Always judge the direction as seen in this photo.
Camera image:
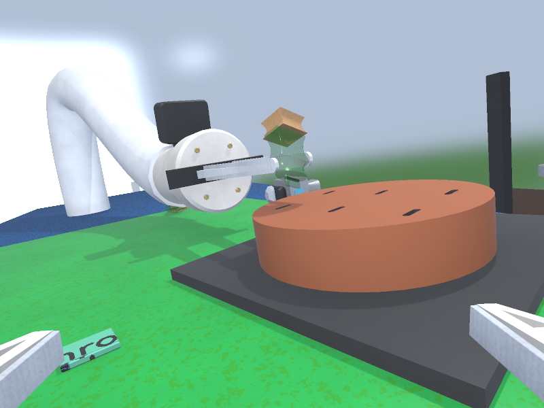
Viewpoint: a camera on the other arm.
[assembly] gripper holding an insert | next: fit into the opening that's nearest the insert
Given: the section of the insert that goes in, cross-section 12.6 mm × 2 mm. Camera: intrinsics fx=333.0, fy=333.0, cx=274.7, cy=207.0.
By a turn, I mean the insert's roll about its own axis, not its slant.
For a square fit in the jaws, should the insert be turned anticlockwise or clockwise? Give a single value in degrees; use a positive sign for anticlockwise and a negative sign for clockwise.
13.5
